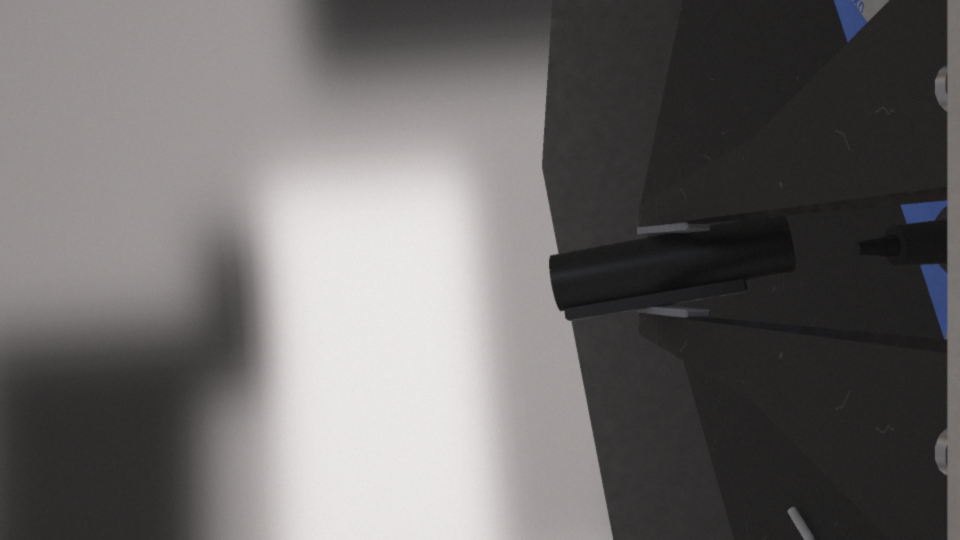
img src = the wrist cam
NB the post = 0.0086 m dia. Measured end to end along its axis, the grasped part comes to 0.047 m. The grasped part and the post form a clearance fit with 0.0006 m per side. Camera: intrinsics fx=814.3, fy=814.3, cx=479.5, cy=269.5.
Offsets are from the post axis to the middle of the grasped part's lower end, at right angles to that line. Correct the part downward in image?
Yes
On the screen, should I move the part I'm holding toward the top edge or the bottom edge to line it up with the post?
bottom
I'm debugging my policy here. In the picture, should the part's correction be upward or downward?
Downward
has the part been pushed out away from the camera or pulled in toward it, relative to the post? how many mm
pushed out away from the camera, 6.3 mm
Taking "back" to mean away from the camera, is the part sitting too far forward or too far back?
too far back
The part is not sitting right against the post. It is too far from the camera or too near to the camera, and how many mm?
Too far from the camera, by 6.3 mm.
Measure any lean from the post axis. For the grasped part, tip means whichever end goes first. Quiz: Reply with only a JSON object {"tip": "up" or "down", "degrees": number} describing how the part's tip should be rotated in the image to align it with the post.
{"tip": "down", "degrees": 5.8}
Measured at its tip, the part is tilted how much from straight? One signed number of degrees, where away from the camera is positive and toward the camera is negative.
-17.3°
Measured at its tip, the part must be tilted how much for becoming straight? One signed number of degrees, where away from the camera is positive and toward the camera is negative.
+17.3°
